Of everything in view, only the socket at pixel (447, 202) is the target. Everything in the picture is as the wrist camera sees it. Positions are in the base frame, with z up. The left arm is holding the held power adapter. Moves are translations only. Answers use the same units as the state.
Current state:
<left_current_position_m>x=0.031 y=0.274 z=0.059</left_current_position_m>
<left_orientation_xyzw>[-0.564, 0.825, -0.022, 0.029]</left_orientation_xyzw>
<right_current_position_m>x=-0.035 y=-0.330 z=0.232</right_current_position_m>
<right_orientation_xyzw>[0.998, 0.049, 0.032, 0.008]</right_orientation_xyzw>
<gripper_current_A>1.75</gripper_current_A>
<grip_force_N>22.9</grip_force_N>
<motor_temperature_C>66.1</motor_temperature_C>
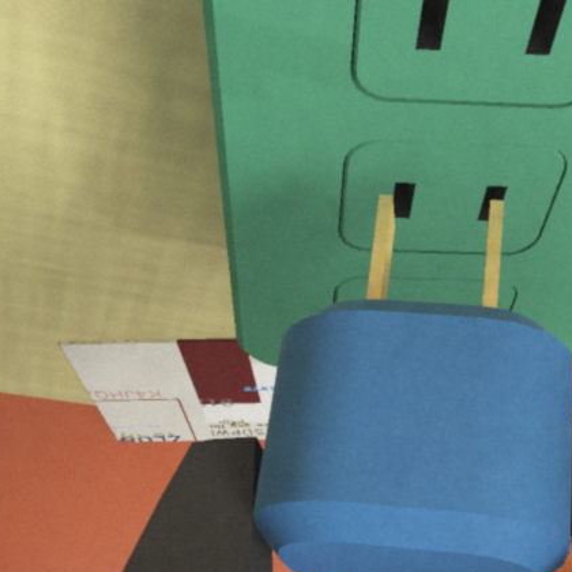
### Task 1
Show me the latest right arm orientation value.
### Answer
[0.998, 0.049, 0.032, 0.008]

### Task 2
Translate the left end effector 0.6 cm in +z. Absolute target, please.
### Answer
x=0.031 y=0.274 z=0.065

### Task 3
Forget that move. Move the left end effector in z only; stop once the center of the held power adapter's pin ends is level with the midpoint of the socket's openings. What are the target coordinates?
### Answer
x=0.031 y=0.274 z=0.044
